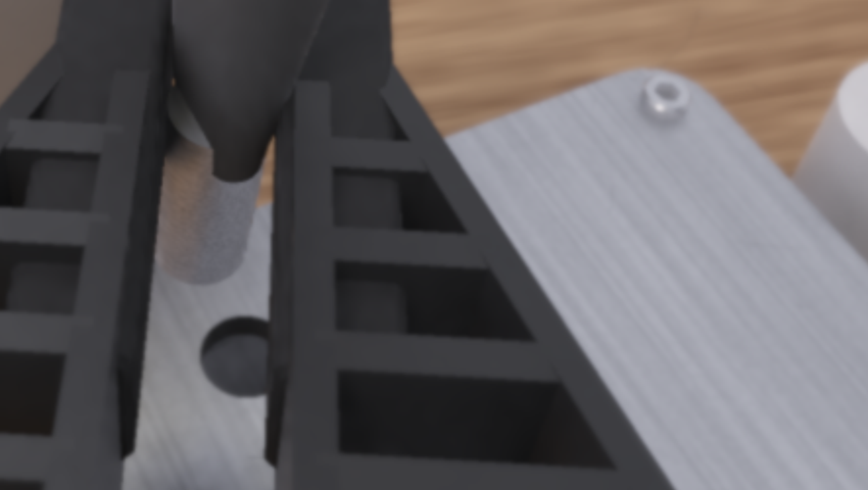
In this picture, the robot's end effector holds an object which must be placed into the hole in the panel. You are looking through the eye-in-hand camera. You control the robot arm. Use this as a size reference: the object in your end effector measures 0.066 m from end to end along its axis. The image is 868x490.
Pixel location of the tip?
(198, 245)
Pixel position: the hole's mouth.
(246, 355)
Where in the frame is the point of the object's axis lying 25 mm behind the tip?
(231, 48)
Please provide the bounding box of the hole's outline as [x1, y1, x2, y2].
[199, 315, 292, 398]
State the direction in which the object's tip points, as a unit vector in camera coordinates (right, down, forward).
[-0.11, 0.65, 0.75]
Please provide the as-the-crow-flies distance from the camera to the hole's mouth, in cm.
13.4 cm
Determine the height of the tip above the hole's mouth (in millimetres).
22 mm
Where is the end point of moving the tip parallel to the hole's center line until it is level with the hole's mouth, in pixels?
(194, 382)
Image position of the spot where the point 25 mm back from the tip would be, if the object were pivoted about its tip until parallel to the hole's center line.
(204, 34)
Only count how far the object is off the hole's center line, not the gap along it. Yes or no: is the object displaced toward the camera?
Yes
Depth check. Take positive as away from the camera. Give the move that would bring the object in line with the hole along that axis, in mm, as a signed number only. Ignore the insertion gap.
+3
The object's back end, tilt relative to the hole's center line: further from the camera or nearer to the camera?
nearer
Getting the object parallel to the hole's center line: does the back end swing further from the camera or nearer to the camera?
further
